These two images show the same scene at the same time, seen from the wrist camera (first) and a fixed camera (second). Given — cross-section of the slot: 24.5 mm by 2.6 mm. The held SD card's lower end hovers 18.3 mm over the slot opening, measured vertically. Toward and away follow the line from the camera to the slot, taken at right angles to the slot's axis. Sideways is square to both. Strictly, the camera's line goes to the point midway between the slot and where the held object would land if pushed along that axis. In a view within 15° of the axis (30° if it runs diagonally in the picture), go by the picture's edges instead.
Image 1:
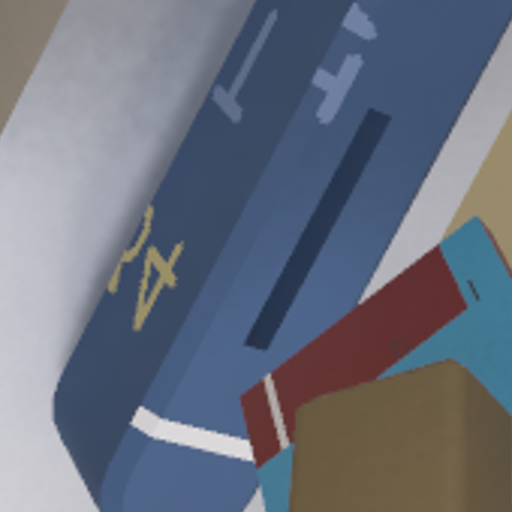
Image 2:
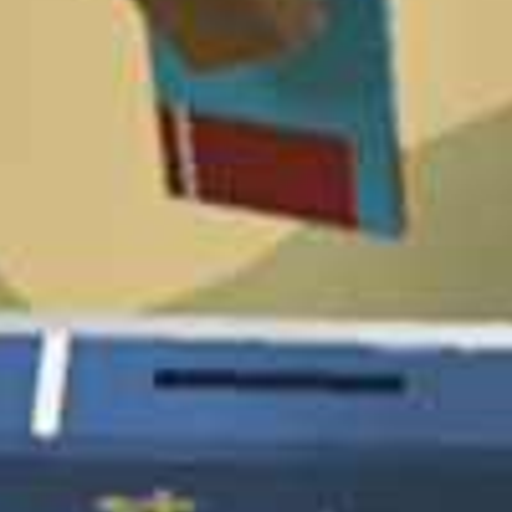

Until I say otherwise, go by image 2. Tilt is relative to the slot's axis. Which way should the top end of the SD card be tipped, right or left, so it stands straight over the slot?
It should be tipped right.

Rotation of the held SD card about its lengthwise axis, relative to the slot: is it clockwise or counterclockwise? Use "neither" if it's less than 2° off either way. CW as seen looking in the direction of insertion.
clockwise

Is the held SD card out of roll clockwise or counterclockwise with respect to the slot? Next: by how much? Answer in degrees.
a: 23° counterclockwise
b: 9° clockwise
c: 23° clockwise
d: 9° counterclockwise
c

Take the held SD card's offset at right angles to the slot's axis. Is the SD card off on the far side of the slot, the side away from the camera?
Yes

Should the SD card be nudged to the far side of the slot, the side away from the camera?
No

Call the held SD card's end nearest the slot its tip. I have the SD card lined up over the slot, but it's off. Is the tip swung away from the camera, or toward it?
Toward the camera.

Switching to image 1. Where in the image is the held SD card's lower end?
(364, 313)

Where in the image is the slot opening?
(317, 231)

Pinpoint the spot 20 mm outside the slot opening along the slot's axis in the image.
(415, 342)

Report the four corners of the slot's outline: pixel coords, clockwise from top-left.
(369, 107), (392, 116), (266, 351), (242, 344)

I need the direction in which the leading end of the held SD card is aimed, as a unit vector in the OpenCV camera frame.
[-0.22, -0.35, 0.91]

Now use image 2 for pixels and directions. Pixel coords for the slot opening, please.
(278, 381)

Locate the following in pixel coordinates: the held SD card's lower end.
(284, 214)

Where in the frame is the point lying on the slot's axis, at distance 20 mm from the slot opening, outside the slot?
(277, 237)

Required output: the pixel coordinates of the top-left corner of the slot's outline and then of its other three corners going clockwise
(153, 367), (404, 374), (404, 394), (151, 388)

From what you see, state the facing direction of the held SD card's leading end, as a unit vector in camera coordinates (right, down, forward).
[0.07, 0.81, 0.59]

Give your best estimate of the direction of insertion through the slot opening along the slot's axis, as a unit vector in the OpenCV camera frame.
[-0.02, 0.65, 0.76]

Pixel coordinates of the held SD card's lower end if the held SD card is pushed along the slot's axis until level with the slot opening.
(285, 346)

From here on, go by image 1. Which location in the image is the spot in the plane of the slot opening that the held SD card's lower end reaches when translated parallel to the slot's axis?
(277, 212)

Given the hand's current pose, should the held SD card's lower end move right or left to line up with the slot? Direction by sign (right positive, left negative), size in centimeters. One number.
0.2

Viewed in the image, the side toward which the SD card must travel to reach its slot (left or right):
Right
